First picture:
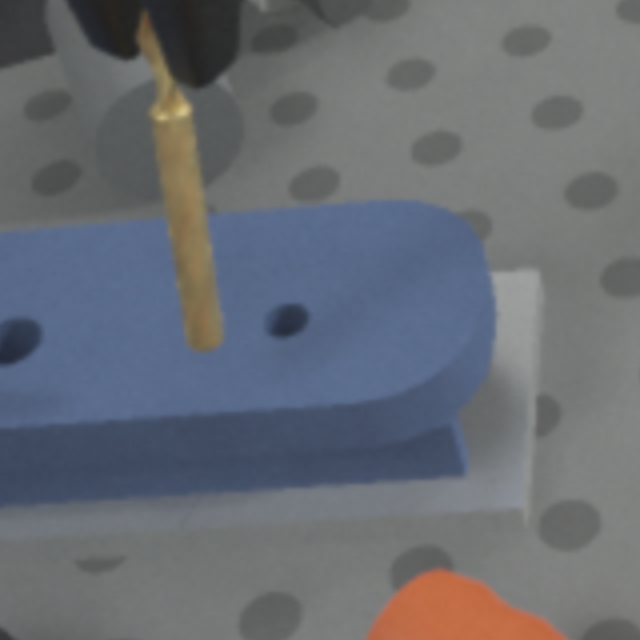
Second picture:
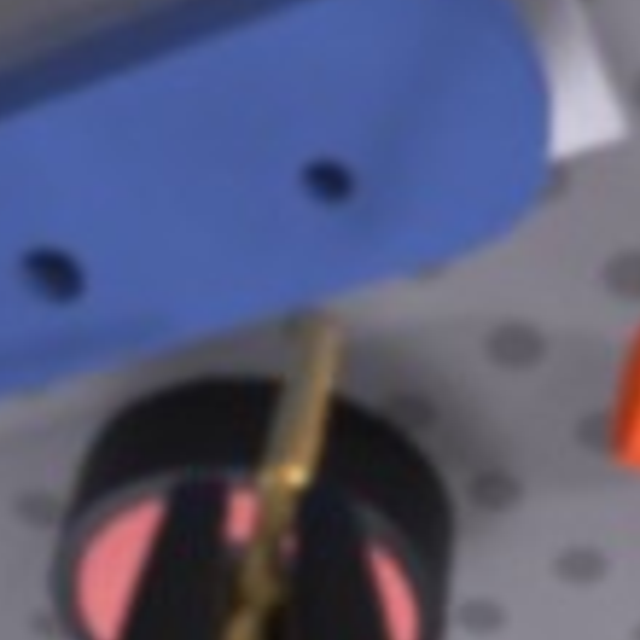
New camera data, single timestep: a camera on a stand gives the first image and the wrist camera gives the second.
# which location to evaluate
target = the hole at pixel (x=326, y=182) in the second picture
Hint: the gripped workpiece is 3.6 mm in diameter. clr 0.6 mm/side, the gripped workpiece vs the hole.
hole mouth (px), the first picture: [286, 320]
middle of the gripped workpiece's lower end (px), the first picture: [205, 342]
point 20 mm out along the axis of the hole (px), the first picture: [235, 172]
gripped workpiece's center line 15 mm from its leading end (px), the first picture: [184, 207]
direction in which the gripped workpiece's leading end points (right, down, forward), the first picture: [0.04, 0.86, 0.51]
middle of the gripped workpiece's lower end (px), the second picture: [318, 334]
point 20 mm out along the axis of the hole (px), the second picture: [297, 331]
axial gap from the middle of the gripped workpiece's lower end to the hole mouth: 8 mm
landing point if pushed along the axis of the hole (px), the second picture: [328, 279]
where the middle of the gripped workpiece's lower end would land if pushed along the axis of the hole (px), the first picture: [226, 397]

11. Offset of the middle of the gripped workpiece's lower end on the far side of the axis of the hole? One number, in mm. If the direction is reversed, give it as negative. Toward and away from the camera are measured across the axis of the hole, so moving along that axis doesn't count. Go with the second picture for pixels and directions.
11

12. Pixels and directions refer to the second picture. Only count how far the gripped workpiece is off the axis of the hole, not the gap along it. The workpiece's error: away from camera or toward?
Away from the camera.

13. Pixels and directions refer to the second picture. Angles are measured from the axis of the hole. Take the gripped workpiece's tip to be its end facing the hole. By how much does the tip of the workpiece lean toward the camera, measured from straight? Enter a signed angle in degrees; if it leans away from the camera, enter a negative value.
-12°

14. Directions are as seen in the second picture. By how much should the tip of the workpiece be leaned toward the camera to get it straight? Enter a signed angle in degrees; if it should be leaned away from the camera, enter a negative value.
12°

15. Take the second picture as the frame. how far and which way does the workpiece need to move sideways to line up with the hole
2 mm left
